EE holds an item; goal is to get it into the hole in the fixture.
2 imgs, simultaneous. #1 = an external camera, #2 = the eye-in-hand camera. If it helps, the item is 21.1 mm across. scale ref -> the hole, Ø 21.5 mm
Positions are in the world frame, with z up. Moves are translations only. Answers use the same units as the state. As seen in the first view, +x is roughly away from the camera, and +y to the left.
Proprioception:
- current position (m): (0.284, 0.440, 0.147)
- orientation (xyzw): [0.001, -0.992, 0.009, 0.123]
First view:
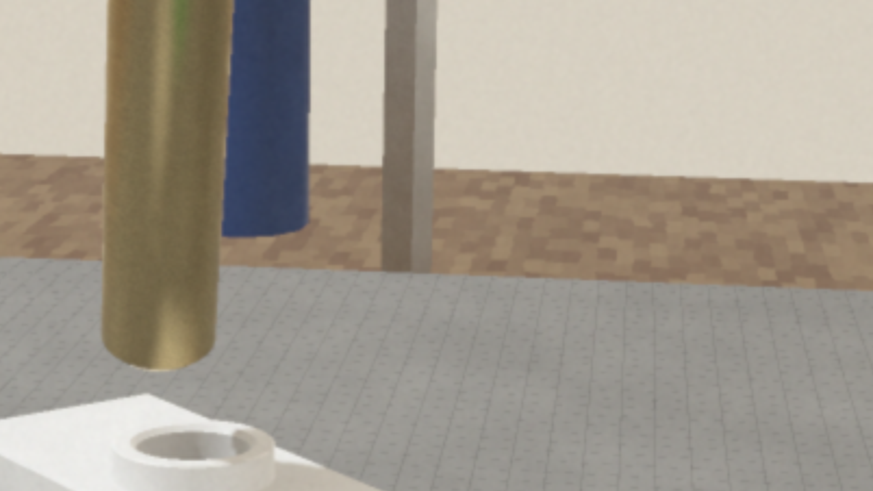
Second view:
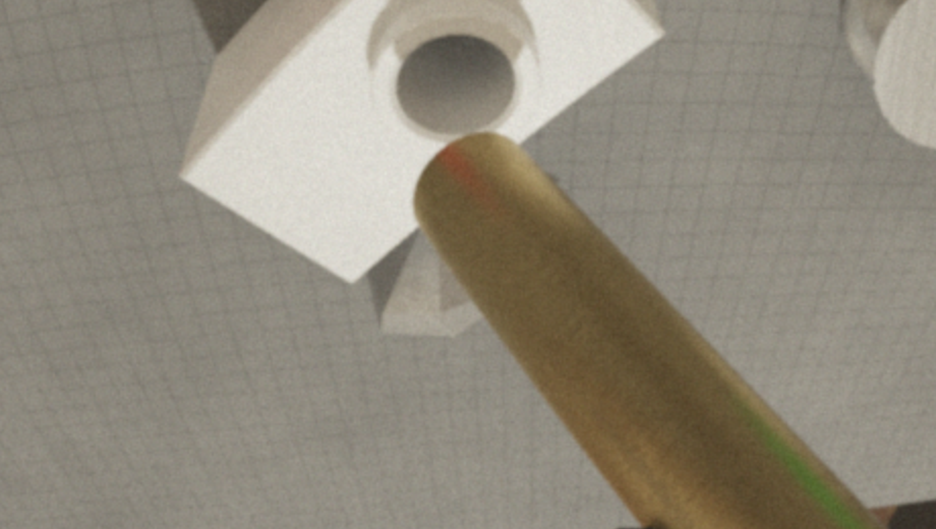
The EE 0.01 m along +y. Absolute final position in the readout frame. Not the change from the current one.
(0.284, 0.450, 0.147)
